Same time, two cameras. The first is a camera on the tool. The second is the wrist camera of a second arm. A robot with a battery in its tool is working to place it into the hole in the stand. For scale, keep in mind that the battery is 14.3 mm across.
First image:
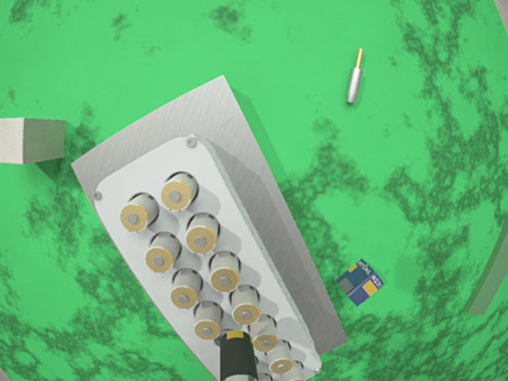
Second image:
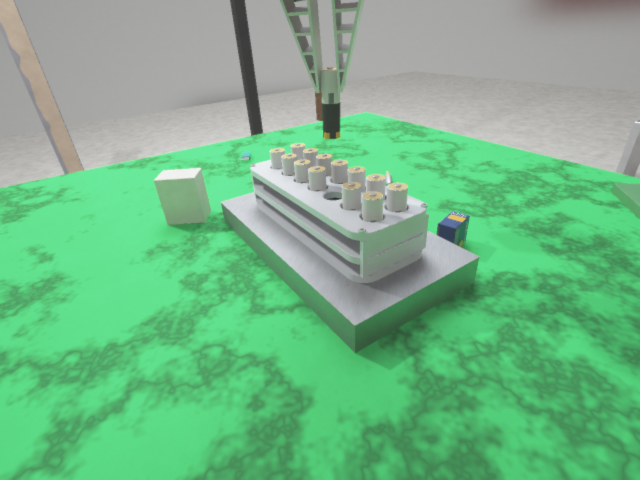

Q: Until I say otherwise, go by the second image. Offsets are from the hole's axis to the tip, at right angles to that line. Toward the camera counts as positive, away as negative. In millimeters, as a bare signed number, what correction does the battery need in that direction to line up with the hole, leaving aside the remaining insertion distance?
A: 31.4
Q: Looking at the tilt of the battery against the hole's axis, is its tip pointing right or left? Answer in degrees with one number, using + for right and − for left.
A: -1
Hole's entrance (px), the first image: [227, 340]
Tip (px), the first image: [236, 341]
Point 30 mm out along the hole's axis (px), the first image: [228, 375]
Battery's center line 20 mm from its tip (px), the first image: [238, 374]
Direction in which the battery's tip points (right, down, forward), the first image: [-0.10, -0.18, 0.98]
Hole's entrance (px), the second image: [333, 195]
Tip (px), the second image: [331, 137]
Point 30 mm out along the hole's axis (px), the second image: [332, 158]
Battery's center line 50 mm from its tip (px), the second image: [330, 69]
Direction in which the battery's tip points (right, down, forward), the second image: [0.04, 0.86, 0.51]
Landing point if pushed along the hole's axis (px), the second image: [333, 180]
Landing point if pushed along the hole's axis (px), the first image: [234, 298]
